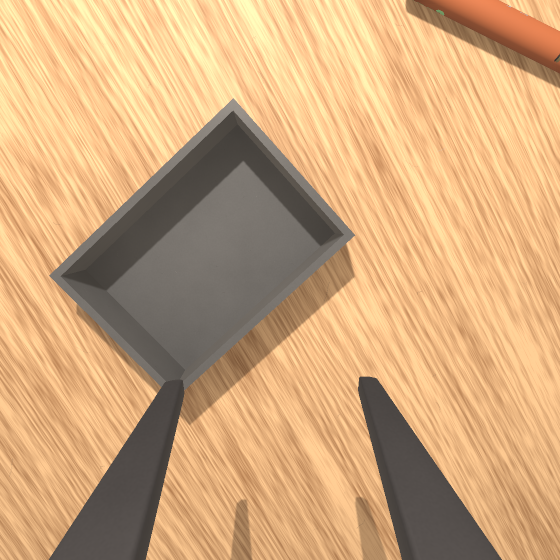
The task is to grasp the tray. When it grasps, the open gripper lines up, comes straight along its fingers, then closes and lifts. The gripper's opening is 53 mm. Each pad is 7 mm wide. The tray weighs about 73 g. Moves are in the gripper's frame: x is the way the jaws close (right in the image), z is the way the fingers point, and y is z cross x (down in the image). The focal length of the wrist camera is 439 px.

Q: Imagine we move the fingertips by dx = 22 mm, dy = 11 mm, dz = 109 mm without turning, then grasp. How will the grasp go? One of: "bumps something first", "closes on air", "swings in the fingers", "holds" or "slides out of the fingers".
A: holds

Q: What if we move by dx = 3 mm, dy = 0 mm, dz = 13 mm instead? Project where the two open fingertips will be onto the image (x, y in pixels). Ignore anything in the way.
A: [199, 358] and [360, 355]

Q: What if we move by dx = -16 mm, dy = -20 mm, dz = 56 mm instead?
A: [160, 252] and [295, 250]

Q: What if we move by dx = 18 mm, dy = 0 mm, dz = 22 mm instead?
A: [247, 342] and [398, 339]

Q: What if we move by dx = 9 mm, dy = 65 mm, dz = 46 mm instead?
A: [233, 428] and [347, 426]
